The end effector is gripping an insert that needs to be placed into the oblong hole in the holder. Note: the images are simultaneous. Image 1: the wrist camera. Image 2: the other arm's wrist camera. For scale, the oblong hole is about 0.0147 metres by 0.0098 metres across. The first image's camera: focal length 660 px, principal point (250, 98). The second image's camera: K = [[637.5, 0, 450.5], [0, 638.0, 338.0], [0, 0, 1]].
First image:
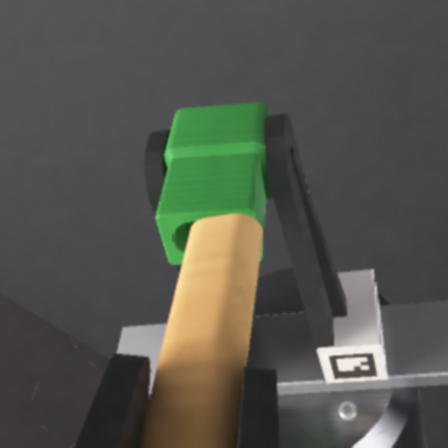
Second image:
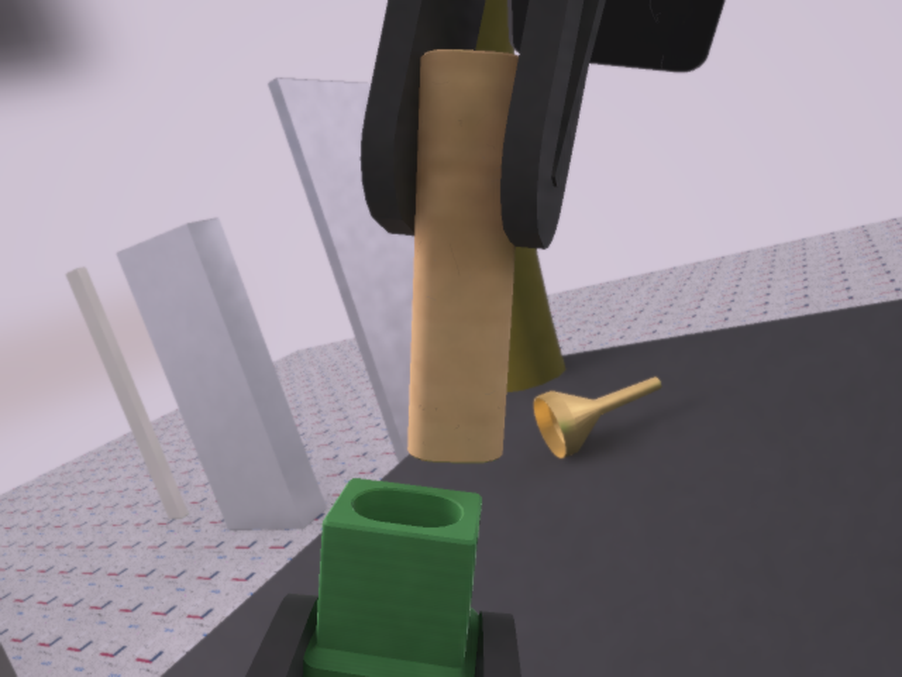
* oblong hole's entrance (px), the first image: (209, 239)
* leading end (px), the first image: (226, 231)
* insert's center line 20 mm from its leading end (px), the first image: (209, 323)
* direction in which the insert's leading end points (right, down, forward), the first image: [0.11, -0.57, 0.81]
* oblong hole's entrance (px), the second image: (407, 506)
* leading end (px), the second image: (455, 452)
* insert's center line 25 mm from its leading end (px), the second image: (463, 277)
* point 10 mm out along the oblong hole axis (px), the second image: (413, 435)
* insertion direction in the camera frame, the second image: [-0.09, 0.98, 0.19]
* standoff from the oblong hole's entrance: 5.5 mm
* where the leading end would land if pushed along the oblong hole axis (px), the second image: (451, 488)
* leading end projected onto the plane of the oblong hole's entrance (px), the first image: (229, 210)
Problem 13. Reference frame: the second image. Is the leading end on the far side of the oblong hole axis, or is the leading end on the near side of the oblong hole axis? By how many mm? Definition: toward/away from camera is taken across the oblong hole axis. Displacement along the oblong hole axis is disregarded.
7.0 mm to the far side
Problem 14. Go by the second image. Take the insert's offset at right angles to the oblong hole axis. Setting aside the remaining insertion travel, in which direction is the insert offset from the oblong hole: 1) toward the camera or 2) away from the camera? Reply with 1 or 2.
2
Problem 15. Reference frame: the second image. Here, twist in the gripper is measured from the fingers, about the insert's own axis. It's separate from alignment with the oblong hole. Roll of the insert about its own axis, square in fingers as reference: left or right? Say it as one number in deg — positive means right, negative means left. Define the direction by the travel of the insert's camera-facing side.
22
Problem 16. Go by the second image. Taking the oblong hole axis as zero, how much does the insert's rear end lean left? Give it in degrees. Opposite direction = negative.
3
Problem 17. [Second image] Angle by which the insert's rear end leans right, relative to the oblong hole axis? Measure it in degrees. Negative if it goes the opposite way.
-3
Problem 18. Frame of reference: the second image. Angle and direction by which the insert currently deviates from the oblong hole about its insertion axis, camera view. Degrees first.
10° counterclockwise
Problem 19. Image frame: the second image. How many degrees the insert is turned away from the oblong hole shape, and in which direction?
10° counterclockwise
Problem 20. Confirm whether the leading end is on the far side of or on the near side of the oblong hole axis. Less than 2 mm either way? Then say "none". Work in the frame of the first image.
near side
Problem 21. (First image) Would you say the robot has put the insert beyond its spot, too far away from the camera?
No
